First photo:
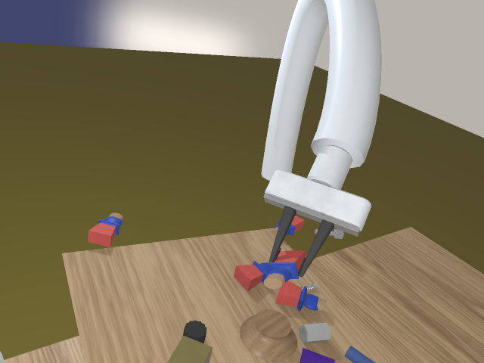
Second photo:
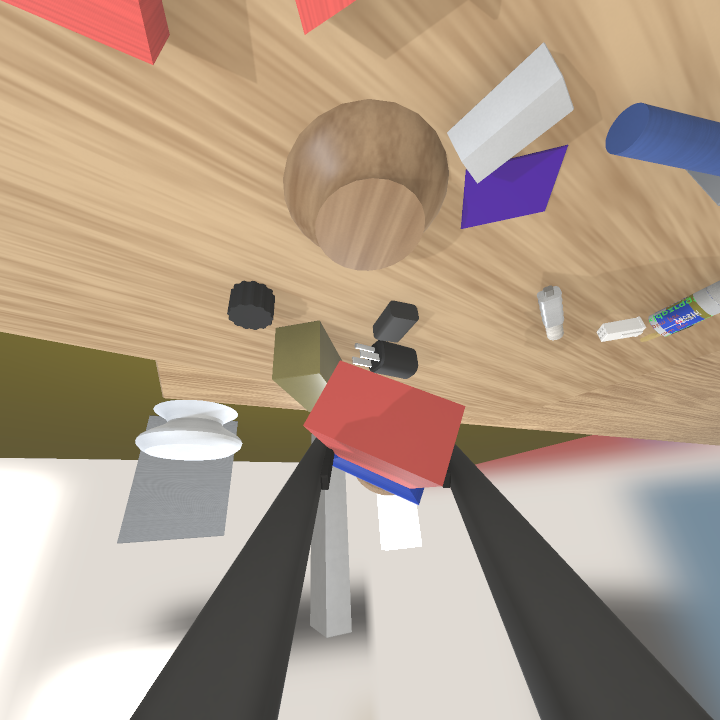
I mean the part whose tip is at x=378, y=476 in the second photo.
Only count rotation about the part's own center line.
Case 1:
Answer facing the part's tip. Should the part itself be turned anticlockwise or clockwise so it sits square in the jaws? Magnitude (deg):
24.6 deg clockwise
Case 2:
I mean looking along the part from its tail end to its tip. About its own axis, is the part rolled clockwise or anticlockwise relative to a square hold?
clockwise
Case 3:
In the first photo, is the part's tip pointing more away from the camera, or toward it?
toward
